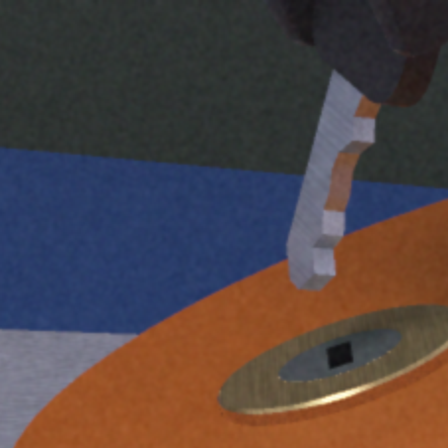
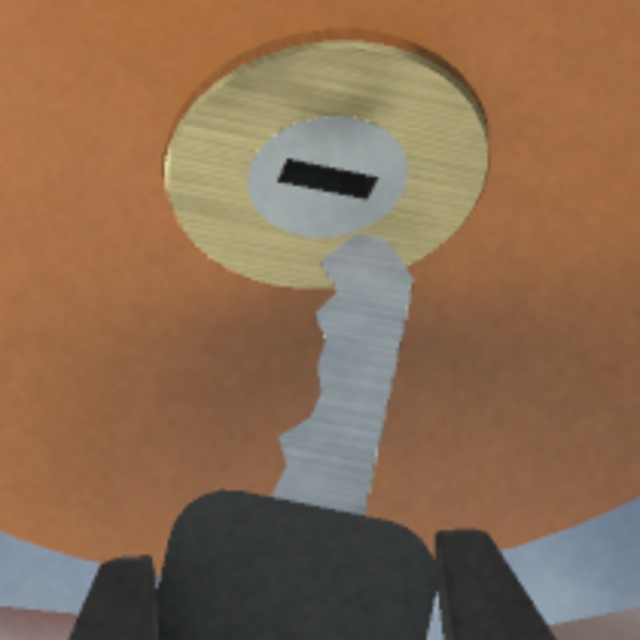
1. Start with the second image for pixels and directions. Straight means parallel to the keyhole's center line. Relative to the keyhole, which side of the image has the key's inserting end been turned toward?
Right
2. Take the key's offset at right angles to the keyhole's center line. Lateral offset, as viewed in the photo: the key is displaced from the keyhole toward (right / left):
Right
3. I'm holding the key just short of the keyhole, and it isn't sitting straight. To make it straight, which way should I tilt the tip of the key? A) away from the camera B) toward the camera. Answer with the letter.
A
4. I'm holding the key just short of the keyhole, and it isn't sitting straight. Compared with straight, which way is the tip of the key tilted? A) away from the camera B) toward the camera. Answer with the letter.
B
